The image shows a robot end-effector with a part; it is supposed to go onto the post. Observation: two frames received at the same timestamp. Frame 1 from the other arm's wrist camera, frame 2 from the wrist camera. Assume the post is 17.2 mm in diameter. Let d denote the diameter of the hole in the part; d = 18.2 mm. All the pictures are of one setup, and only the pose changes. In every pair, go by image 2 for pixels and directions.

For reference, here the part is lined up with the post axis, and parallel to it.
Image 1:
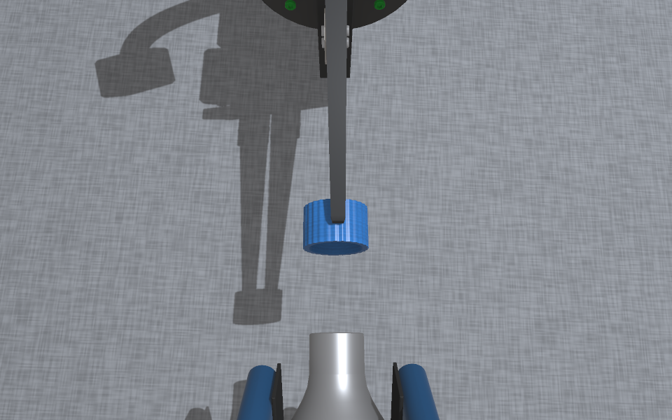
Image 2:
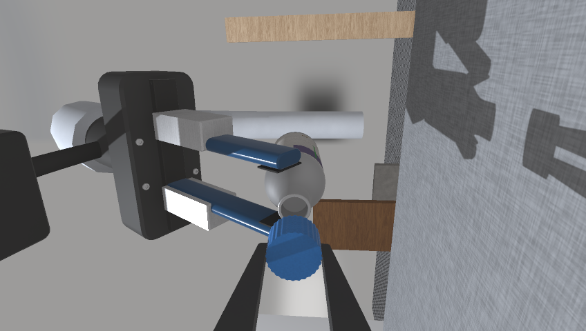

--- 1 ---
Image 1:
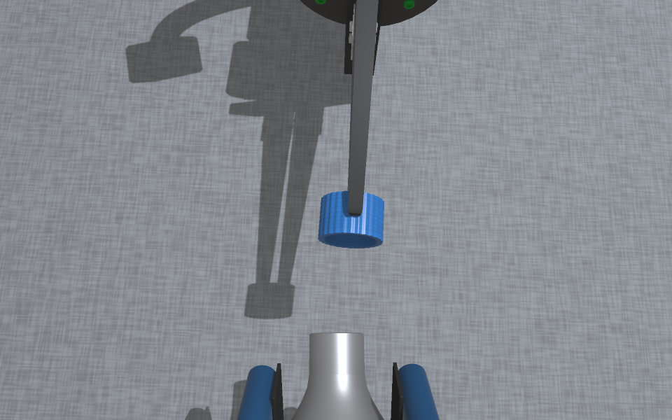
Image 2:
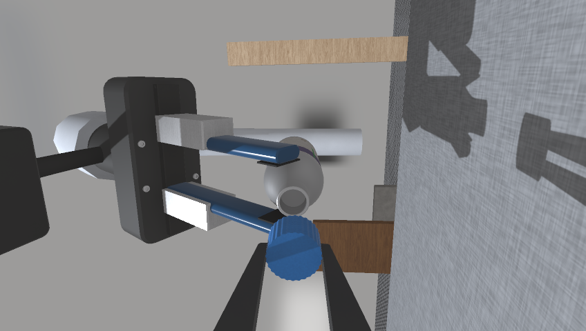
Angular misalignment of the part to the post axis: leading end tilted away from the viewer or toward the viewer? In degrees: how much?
4 degrees toward
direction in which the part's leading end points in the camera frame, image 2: [0.01, -0.31, 0.95]
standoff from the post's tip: 30.1 mm

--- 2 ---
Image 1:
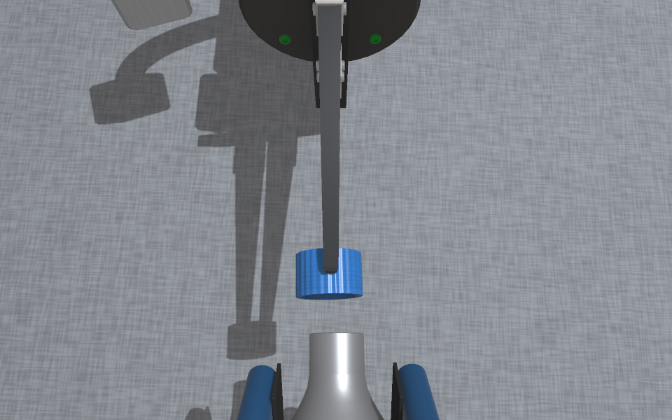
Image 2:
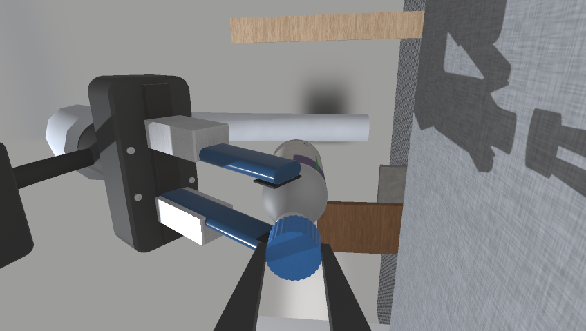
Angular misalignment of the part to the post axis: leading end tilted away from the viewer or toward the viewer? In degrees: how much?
1 degree away
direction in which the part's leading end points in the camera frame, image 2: [0.05, -0.29, 0.96]
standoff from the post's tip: 11.7 mm
